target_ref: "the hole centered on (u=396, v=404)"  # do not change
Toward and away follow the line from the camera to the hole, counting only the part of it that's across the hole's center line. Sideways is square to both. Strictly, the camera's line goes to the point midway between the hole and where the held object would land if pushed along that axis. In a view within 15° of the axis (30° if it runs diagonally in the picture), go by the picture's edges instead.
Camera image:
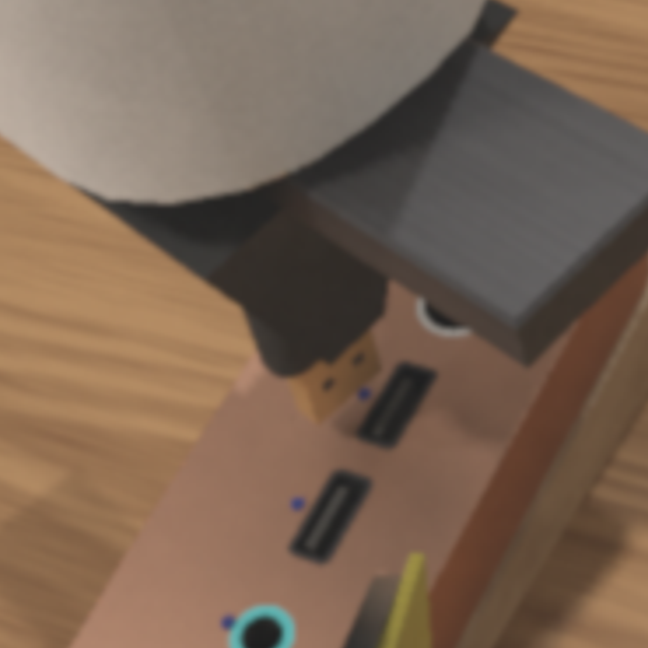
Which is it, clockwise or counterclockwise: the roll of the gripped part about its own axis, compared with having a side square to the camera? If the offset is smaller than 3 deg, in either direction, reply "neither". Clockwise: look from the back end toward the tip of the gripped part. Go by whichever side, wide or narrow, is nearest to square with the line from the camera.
Counterclockwise
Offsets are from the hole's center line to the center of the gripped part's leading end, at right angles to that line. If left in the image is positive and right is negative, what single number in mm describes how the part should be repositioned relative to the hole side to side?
-6.4 mm
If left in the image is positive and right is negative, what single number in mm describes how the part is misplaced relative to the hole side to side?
+6.4 mm
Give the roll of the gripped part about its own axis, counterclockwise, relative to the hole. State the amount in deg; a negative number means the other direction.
-17
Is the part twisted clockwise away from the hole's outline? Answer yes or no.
Yes
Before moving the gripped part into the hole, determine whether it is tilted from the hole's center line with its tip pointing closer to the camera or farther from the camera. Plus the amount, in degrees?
2 deg closer
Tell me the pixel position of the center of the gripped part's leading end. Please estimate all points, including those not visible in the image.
(340, 390)
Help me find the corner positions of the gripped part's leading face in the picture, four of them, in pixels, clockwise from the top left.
(297, 410), (361, 355), (383, 371), (319, 427)
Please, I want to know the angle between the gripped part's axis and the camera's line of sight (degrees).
41
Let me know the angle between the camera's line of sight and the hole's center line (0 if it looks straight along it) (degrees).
38
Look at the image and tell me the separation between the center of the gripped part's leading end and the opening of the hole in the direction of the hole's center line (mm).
4.9
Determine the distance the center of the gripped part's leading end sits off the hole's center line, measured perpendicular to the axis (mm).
6.6
